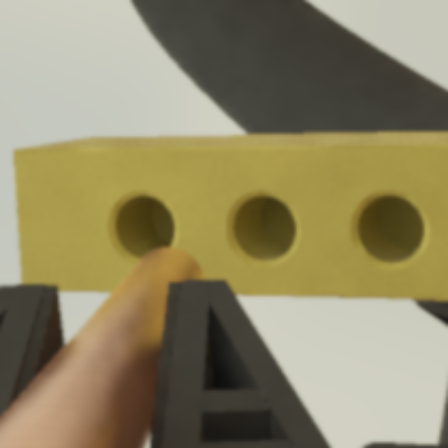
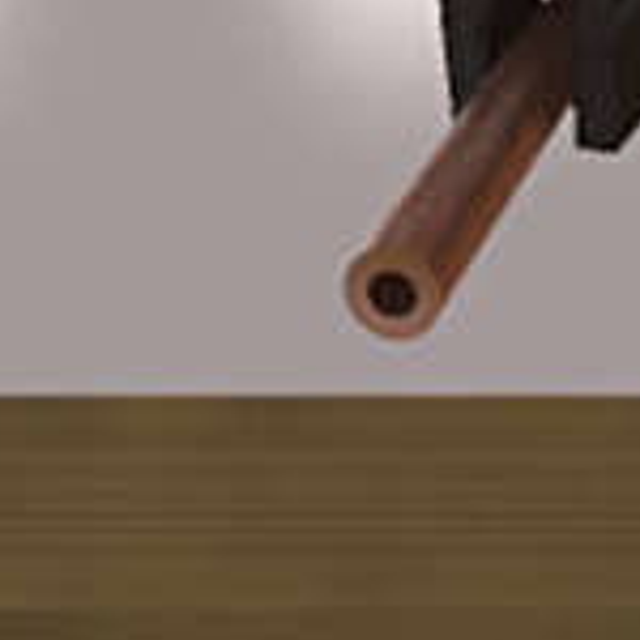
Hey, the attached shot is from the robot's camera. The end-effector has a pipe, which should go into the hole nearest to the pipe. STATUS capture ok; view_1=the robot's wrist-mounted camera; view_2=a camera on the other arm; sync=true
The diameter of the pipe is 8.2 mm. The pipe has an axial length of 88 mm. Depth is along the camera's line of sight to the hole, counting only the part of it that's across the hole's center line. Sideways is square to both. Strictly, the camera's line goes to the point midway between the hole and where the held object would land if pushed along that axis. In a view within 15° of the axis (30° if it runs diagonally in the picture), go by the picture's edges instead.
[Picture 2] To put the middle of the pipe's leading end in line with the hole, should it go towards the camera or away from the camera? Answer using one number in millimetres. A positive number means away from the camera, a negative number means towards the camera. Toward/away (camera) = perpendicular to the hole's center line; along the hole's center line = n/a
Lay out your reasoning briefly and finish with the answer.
Picture 2: tip at [392, 294], hole at [442, 497]
Picture 1: tip at [168, 283], hole at [262, 229]
Let g be the gap along the axis, d the offset away from picture 2's camera, and s the offset to the right in picture 2
s ≈ -3.4 mm
In picture 2 it looks 16.2 mm out along the axis: 0.57 g - 0.82 d - 0.02 s = 16.2
In picture 1 it looks 1.2 mm across the axis (down is positive): -0.9 d + 0.43 s = 1.2
Solving: g = 24.0 mm, d = -3.0 mm
=> +3.0
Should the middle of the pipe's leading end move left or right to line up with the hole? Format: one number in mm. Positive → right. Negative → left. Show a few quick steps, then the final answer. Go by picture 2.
Tip at [392, 294], hole at [442, 497]
Gap along the axis ≈ 24.0 mm
Pushed straight in, it lands at [393, 464]
Its miss has a component of 48.1 px left
Scale that way ≈ 14.07 px/mm
Offset = 48.1 / 14.07 = 3.4 mm
=> +3.4
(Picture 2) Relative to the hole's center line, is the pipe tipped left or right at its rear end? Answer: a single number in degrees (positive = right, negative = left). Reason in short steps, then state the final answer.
Tip at [392, 294]
50 mm back along its center line: [543, 71]
If it were straight, that would be at [390, 40]
The difference has a component of 152.2 px right
At about 10.18 px/mm, that's 152.2 / 10.18 = 15.0 mm
Its rear end leans asin(15.0 / 50) = 17° that way, so its tip points left
=> +17
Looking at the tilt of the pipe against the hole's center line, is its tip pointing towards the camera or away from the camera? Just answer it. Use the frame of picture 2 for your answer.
Towards
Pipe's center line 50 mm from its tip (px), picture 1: [112, 376]
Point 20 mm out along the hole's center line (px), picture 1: [209, 253]
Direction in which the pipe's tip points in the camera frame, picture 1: [-0.03, -0.10, 0.99]
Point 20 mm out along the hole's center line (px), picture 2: [436, 351]
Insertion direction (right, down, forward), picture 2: [0.00, 0.64, -0.77]
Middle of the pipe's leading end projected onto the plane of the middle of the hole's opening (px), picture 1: [237, 250]
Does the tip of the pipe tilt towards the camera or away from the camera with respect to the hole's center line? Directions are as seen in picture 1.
Away
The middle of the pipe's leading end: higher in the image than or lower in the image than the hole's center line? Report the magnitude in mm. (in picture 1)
Lower, 1.2 mm
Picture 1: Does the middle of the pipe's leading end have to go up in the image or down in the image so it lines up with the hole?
Up
